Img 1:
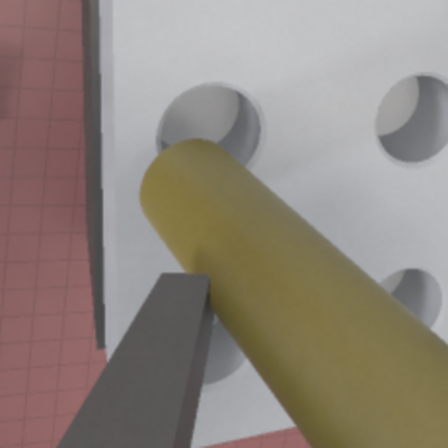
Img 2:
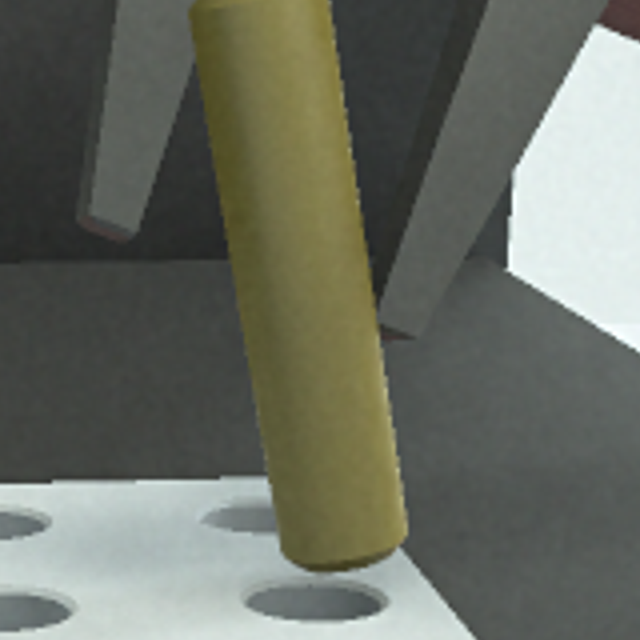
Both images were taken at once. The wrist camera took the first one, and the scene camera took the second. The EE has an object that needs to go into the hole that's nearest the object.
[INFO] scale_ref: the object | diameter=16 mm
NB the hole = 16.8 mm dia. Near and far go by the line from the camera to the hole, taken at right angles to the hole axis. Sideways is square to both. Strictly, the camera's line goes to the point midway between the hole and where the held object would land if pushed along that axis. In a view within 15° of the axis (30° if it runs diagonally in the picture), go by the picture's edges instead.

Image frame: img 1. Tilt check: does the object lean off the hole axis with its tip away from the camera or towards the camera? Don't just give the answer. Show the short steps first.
Tip at (184, 181)
50 mm back along its center line: (363, 377)
If it were straight, that would be at (274, 385)
The difference has a component of 49.9 px away from the camera
At about 8.25 px/mm, that's 49.9 / 8.25 = 6.0 mm
Its rear end leans asin(6.0 / 50) = 7° that way, so its tip points towards the camera
Answer: towards
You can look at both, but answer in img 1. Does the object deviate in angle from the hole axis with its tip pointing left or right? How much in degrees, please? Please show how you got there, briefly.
Tip at (184, 181)
50 mm back along its center line: (363, 377)
If it were straight, that would be at (274, 385)
The difference has a component of 83.6 px right
At about 10.56 px/mm, that's 83.6 / 10.56 = 7.9 mm
Its rear end leans asin(7.9 / 50) = 9° that way, so its tip points left
Answer: 9 deg left
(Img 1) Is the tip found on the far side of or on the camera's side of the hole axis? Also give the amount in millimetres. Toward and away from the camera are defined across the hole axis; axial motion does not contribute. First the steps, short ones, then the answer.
Img 1: tip at (184, 181), hole at (212, 136)
Img 2: tip at (346, 557), hole at (314, 598)
Let g be the gap along the axis, d the offset away from img 1's camera, and s the offset to the right in img 1
s ≈ -7.3 mm
In img 1 it looks 3.6 mm out along the axis: 0.38 g + 0.92 d + 0.07 s = 3.6
In img 2 it looks 5.2 mm out along the axis: 0.95 g + 0.24 d - 0.19 s = 5.2
Solving: g = 3.2 mm, d = 3.1 mm
Answer: 3.1 mm to the far side
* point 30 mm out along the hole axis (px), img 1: (262, 214)
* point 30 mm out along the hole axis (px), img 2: (325, 354)
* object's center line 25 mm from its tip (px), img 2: (315, 360)
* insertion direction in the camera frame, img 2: [0.00, 0.92, 0.39]
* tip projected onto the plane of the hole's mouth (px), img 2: (345, 582)
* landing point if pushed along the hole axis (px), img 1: (181, 173)
